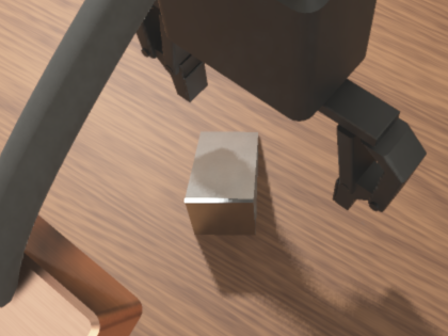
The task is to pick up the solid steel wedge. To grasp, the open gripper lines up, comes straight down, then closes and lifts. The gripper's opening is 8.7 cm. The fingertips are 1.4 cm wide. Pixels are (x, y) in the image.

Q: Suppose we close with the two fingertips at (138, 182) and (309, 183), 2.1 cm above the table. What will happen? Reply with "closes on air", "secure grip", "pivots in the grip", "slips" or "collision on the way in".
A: secure grip
